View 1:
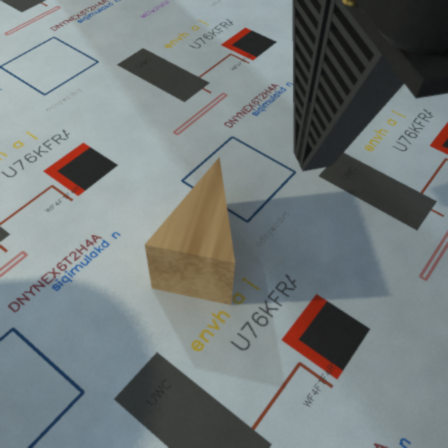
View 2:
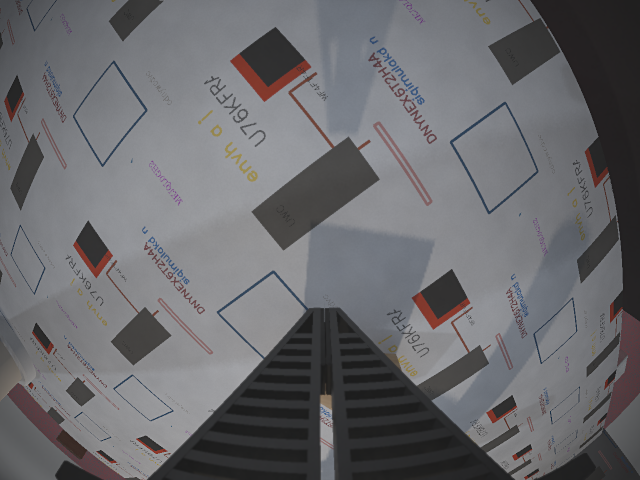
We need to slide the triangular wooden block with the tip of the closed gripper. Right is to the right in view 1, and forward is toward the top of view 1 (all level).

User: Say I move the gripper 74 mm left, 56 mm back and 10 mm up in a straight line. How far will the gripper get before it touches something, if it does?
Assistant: All the way
